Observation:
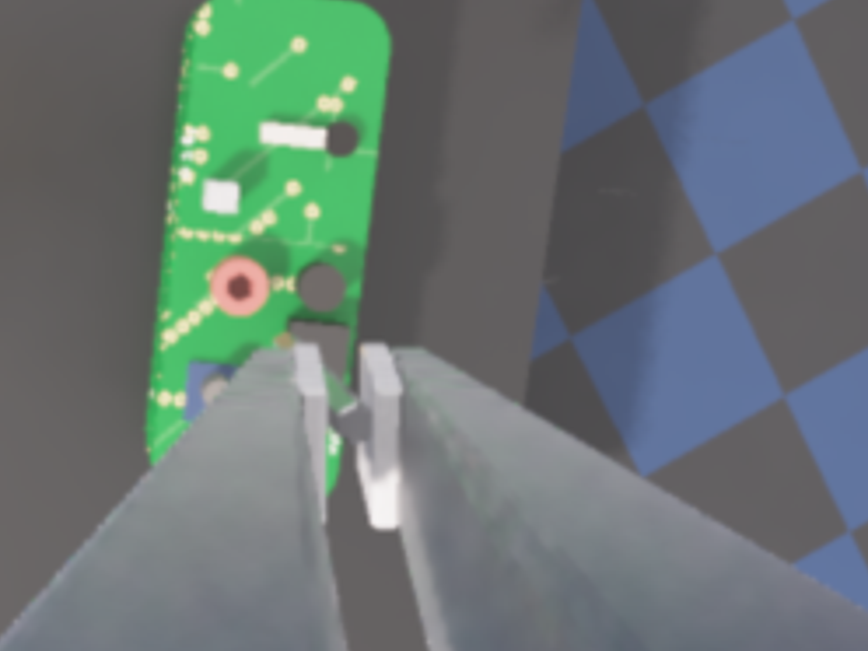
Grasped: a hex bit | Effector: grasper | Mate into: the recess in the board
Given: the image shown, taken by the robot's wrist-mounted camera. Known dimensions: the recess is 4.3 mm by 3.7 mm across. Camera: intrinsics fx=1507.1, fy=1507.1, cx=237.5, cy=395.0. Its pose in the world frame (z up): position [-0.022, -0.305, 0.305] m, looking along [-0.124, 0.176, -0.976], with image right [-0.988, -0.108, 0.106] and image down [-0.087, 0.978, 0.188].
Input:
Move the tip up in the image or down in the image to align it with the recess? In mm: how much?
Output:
Up, 3.0 mm
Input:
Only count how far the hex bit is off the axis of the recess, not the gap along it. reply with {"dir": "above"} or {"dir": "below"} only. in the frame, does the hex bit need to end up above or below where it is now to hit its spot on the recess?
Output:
{"dir": "above"}
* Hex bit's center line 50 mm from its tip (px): (345, 413)
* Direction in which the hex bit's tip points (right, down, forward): [-0.08, -0.15, 0.99]
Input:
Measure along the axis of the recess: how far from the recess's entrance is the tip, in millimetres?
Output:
Unclear from nearly end-on: probably 20 to 43 mm. A side view would help.
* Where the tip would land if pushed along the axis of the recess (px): (251, 307)
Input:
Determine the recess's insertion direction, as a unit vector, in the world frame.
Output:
[0.00, 0.00, -1.00]
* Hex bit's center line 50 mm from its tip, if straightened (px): (362, 433)
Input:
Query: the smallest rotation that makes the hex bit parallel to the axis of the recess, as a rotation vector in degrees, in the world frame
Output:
[-2, -2, 0]
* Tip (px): (285, 346)
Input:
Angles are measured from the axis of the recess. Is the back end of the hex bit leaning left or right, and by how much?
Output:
Left, 1.8°
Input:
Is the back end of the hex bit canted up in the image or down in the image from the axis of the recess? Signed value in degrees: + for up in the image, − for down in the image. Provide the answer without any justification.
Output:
2.2
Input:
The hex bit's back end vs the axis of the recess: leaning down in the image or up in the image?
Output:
Up
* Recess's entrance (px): (240, 287)
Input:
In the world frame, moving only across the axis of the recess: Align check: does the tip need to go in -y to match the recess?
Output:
Yes
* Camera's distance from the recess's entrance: 22.0 cm
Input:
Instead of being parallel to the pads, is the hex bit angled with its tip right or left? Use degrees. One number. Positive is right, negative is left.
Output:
-4.3
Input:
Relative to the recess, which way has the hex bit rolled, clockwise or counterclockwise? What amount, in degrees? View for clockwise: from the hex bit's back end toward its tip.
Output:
Can't tell exactly from this view: somewhere between 2.0 degrees counterclockwise and 34.0 degrees counterclockwise. A closer look or another angle would help.
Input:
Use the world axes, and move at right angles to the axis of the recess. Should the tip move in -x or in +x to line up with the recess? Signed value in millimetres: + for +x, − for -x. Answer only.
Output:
1.9
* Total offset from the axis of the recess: 3.4 mm
